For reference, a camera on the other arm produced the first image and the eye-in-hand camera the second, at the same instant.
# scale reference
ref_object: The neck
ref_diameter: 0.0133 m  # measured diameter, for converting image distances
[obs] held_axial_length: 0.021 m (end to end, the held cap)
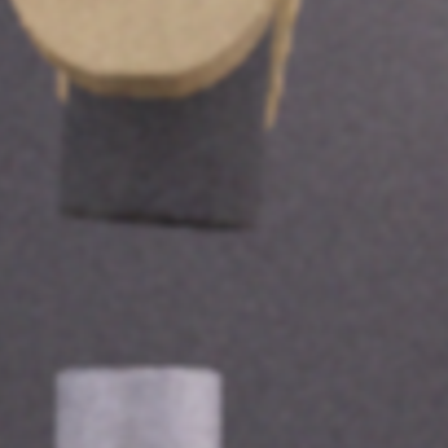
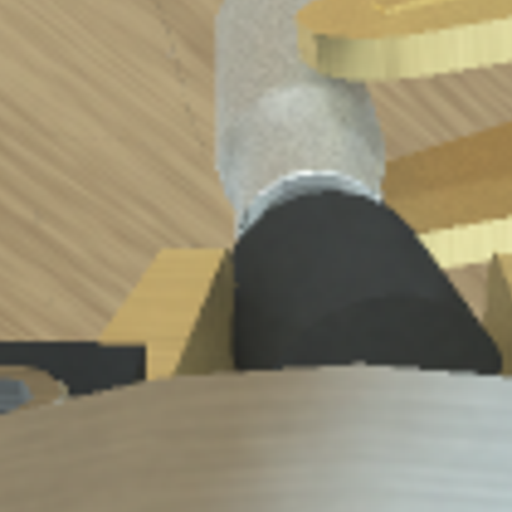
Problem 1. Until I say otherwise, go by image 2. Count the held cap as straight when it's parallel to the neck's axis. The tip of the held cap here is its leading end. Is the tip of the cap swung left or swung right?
It's swung left.
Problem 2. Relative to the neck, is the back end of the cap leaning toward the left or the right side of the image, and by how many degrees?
Toward the right side, 7 degrees
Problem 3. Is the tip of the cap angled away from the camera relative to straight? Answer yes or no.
yes
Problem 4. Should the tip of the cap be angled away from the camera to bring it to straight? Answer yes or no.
no
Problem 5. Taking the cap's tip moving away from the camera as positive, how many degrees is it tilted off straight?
4°
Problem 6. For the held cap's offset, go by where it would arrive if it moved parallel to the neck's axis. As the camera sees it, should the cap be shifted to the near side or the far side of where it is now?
the far side
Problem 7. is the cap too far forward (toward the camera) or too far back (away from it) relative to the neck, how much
too far forward, 1.7 mm
